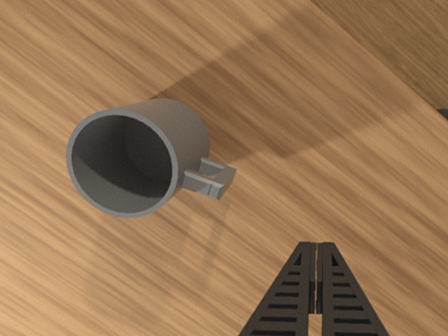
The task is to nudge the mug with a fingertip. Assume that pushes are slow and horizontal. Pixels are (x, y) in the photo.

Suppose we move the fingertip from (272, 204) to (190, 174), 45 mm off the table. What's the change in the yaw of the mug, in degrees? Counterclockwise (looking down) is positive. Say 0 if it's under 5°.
0
